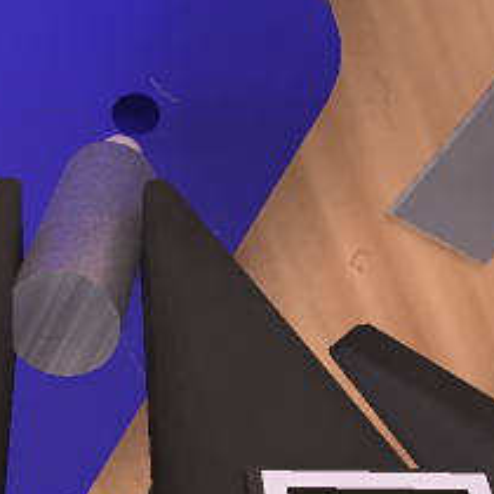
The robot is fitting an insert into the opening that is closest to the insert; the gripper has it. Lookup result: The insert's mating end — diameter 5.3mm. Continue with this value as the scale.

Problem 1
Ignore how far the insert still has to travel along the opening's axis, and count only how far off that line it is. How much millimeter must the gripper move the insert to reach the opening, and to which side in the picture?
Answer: 1.5 mm to the right
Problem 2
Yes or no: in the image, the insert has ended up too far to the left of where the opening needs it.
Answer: Yes
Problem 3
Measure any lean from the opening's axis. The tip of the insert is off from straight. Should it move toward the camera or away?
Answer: toward
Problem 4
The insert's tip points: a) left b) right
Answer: b
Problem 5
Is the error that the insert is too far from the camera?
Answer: Yes
